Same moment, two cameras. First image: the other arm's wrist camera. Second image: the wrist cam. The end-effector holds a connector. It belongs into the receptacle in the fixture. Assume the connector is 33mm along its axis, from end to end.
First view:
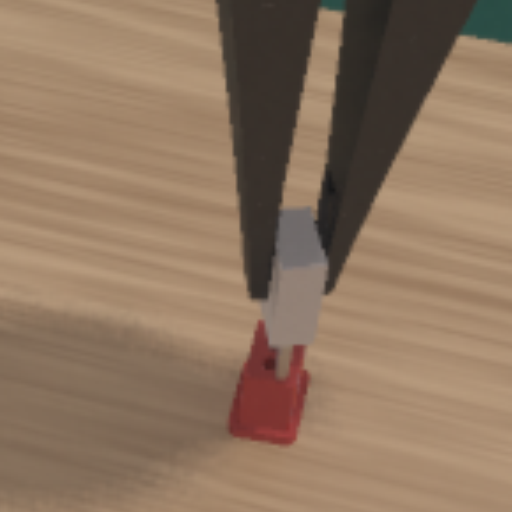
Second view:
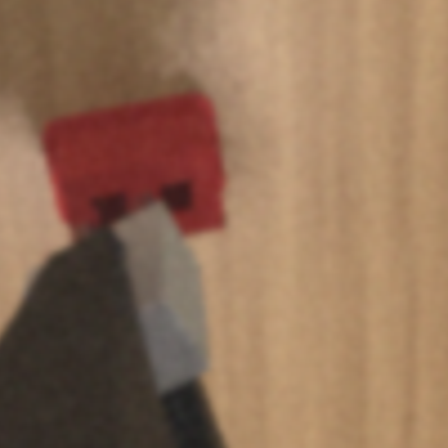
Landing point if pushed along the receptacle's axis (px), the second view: [115, 215]
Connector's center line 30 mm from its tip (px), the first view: [294, 249]
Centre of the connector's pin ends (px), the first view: [277, 360]
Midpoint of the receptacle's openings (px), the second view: [144, 205]
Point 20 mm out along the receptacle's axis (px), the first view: [289, 273]
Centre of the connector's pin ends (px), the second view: [116, 217]
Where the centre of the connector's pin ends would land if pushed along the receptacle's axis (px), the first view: [277, 362]
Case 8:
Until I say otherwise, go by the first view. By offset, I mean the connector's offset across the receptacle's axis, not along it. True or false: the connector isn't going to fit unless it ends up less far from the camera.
False
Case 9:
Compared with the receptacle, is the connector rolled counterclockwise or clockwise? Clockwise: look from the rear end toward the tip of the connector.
Counterclockwise
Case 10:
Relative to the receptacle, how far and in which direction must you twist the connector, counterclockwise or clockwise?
Twist it 20° clockwise.
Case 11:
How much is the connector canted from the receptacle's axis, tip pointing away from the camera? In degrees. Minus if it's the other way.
+5
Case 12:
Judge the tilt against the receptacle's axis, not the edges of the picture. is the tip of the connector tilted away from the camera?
yes
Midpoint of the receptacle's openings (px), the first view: [277, 350]
